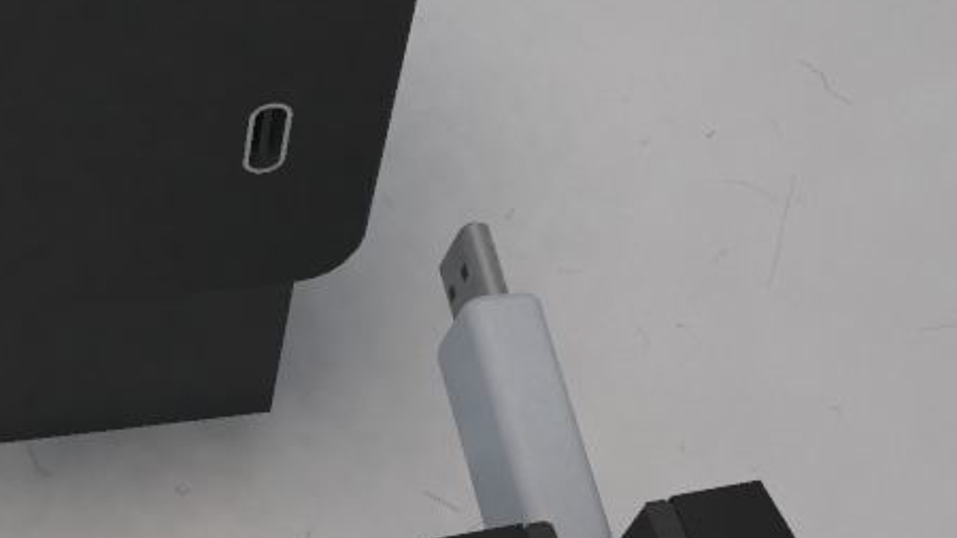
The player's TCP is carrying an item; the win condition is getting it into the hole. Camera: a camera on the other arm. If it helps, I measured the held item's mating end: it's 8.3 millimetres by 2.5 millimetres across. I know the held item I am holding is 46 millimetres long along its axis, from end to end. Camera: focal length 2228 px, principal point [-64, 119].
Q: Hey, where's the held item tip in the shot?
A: [462, 245]

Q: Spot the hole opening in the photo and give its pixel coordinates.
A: [267, 138]

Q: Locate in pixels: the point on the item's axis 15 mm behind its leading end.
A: [512, 415]

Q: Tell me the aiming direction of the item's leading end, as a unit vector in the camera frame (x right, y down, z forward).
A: [-0.14, -0.85, 0.51]

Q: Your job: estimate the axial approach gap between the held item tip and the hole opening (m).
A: 0.0149

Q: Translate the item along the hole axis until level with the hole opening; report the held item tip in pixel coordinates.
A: [415, 103]

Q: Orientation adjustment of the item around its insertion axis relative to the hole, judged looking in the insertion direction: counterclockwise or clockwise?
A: counterclockwise

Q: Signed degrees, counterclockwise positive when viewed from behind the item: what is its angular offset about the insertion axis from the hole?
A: -4

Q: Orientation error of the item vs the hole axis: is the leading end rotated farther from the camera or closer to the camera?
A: Closer

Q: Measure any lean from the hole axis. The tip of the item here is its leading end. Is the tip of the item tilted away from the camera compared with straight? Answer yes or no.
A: no

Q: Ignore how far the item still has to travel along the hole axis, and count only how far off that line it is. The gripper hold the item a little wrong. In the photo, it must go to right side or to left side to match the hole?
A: Left side

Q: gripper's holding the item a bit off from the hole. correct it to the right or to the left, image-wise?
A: to the left

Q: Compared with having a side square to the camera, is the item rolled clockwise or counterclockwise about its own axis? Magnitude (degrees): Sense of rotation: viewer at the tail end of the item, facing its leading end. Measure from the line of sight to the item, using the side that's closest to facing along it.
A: 22 deg clockwise

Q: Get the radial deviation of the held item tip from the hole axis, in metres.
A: 0.0128
